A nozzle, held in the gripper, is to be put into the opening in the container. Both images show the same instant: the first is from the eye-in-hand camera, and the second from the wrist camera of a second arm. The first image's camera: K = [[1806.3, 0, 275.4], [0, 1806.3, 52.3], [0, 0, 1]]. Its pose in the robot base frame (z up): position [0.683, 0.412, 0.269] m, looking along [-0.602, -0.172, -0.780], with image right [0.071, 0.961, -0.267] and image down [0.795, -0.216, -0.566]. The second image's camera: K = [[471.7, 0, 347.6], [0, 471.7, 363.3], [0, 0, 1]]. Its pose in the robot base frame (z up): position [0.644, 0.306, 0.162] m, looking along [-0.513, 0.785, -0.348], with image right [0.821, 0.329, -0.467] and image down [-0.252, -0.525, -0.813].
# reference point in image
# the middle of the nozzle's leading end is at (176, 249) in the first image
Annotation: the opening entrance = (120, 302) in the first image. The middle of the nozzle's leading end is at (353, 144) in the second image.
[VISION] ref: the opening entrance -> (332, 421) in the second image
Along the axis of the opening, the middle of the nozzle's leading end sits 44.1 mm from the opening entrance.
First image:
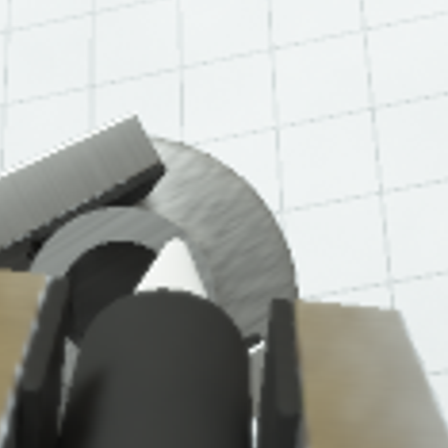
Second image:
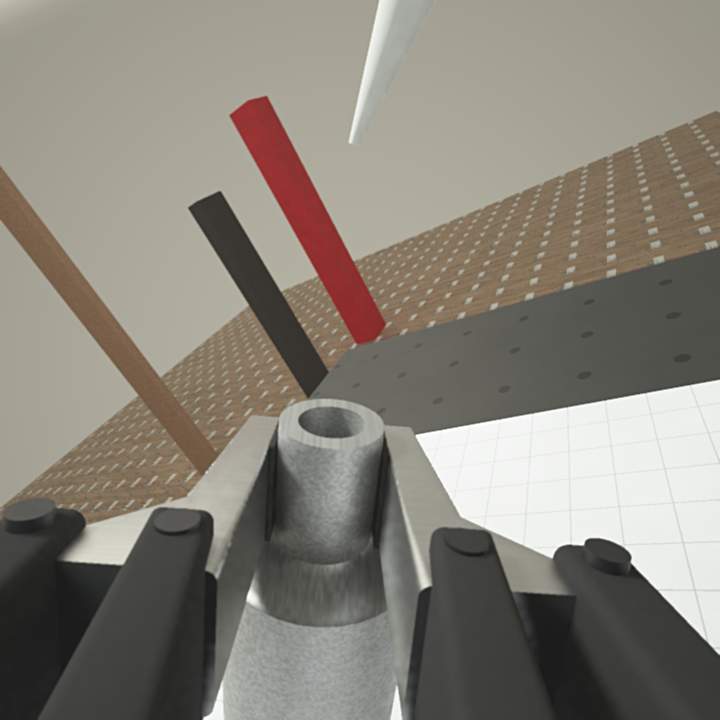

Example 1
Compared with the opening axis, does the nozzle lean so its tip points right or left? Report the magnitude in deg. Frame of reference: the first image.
1° right

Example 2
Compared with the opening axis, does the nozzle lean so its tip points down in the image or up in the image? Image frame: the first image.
up

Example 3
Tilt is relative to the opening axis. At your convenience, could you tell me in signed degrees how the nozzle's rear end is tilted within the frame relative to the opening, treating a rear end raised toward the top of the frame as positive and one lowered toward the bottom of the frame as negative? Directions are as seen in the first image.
-20°

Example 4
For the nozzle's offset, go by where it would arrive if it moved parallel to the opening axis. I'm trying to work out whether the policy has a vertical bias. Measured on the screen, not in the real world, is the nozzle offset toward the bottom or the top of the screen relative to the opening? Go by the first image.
Top

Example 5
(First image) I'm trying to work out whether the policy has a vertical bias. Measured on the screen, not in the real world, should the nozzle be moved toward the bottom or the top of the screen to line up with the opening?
Bottom

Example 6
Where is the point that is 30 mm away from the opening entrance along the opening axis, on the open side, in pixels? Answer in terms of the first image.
(105, 300)

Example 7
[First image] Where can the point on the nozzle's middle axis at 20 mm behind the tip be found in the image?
(165, 353)

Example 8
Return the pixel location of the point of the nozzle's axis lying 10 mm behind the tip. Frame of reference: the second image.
(380, 72)

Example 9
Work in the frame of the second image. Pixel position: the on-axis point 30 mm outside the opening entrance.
(347, 243)

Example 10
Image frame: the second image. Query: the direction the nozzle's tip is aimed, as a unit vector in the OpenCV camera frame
[-0.37, 0.79, 0.50]

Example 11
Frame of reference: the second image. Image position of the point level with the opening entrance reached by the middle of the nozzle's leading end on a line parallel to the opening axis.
(331, 404)

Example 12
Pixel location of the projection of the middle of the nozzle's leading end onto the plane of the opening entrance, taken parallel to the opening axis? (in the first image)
(179, 265)

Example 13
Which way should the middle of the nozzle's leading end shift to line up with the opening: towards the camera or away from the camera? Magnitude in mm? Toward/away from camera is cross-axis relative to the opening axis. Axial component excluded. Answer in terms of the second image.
6.6 mm towards
